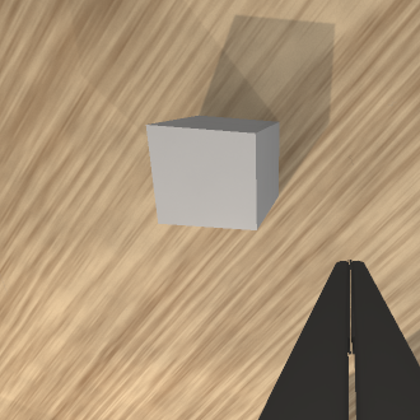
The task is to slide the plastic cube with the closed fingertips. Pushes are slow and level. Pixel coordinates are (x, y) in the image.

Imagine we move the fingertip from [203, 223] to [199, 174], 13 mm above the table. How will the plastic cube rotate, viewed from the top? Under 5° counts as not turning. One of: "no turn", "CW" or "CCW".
CW
